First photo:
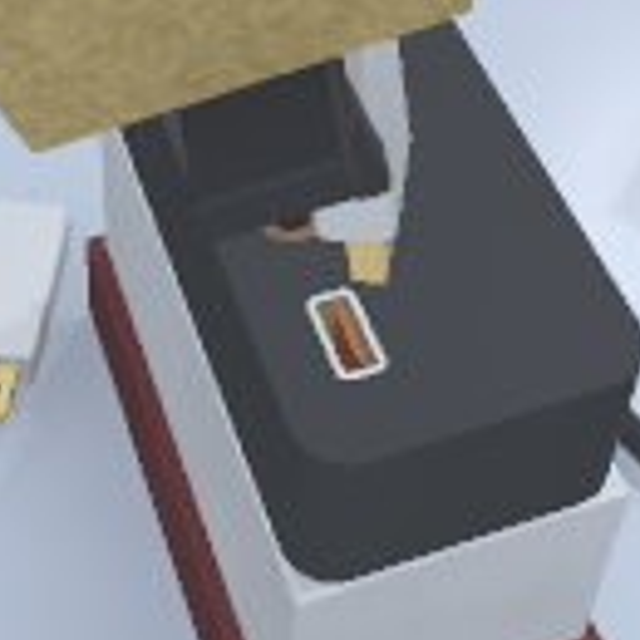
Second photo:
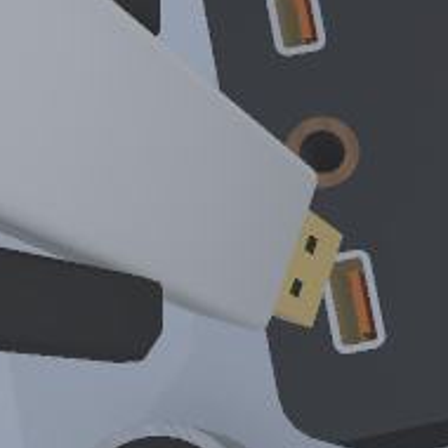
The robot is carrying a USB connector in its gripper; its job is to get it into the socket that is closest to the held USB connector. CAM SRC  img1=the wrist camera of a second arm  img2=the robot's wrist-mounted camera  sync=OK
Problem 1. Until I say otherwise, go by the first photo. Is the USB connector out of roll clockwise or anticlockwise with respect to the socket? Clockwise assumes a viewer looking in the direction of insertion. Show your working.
Across its tip, its midline runs from (358, 246) to (391, 247)
Matched to the socket, that would run from (359, 252) to (390, 240)
So it's rolled about 29° clockwise
Final answer: Clockwise
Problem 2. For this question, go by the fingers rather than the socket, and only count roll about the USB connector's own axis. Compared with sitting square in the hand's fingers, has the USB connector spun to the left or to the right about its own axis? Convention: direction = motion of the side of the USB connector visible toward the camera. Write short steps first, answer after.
Across its tip, its midline runs from (358, 246) to (391, 247)
Square in the fingers, that would run from (358, 249) to (391, 243)
So it's rolled about 16° to the left
Final answer: Left
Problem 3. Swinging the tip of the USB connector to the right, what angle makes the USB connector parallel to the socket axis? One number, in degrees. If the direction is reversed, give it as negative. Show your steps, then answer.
Tip at (375, 246)
30 mm back along its center line: (349, 88)
If it were straight, that would be at (394, 89)
The difference has a component of 45.1 px to the left
At about 8.26 px/mm, that's 45.1 / 8.26 = 5.5 mm
Its rear end leans asin(5.5 / 30) = 11° that way, so its tip points to the right
Final answer: -11
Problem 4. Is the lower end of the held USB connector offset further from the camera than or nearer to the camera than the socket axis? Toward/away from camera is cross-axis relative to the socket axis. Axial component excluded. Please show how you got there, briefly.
The first photo: tip at (375, 246), socket at (346, 333)
The second photo: tip at (312, 277), socket at (352, 301)
Let g be the gap along the axis, d the offset away from the first photo's camera, and s the offset to the right in the first photo
s ≈ 2.6 mm
In the first photo it looks 11.6 mm out along the axis: 0.59 g + 0.81 d - 0.01 s = 11.6
In the second photo it looks 0.9 mm across the axis (down is positive): -0.9 d - 0.43 s = 0.9
Solving: g = 22.8 mm, d = -2.2 mm
Final answer: Nearer
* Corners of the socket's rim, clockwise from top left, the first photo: (313, 303), (346, 294), (379, 364), (345, 374)
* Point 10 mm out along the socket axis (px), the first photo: (350, 290)
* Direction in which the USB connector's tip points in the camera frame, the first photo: [0.12, 0.75, 0.65]
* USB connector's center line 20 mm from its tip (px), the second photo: (207, 213)
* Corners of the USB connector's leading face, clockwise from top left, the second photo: (311, 226), (344, 235), (312, 328), (279, 319)
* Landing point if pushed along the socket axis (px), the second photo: (364, 320)
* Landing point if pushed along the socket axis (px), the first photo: (362, 348)
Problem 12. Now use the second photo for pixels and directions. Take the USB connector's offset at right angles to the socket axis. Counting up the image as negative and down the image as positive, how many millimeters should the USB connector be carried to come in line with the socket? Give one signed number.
-2.8 mm
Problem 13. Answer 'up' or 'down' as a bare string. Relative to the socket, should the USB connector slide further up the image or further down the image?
up
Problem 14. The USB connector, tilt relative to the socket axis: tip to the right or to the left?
Right
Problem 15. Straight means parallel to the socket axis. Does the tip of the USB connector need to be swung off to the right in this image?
No.
